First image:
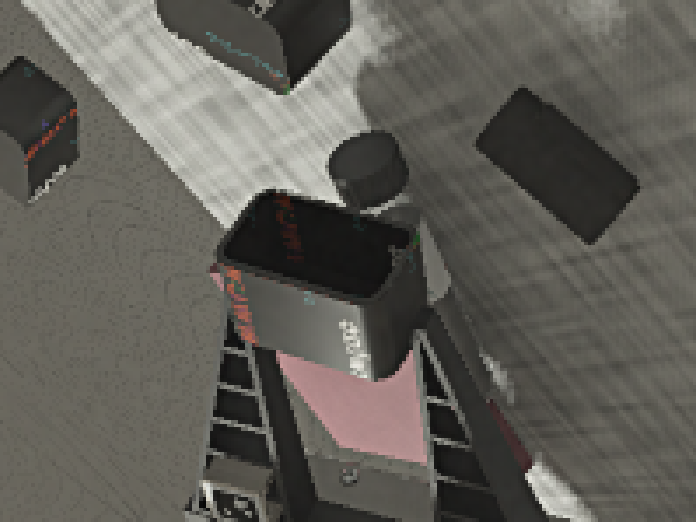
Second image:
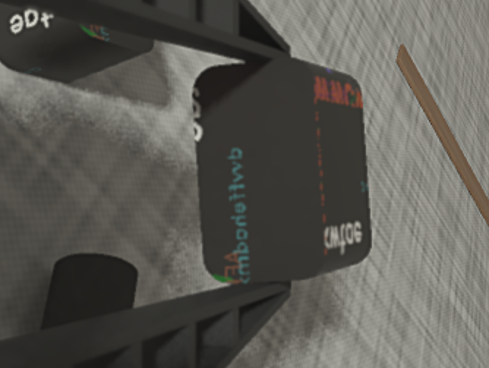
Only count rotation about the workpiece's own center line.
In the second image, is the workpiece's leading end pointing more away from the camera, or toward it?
away
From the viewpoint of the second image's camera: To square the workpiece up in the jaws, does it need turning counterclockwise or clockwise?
clockwise
